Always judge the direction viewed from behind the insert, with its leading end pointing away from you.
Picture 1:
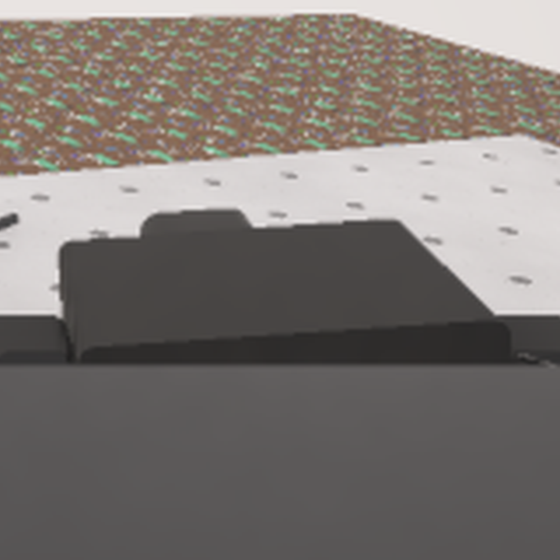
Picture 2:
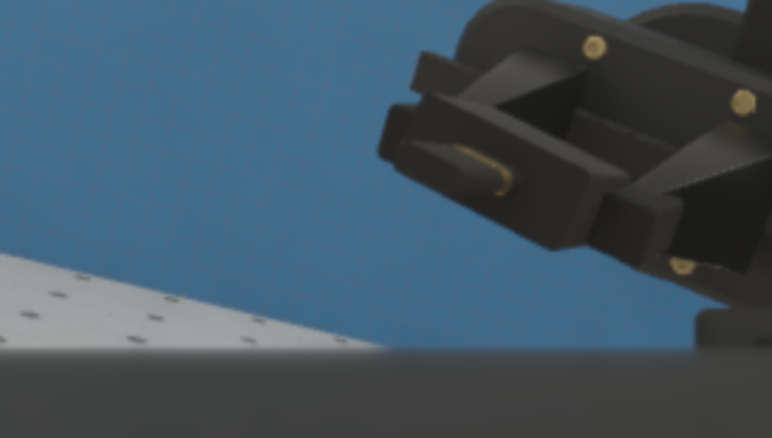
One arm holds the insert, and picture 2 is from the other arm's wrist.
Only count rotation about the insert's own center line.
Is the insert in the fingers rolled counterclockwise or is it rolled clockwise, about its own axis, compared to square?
Counterclockwise
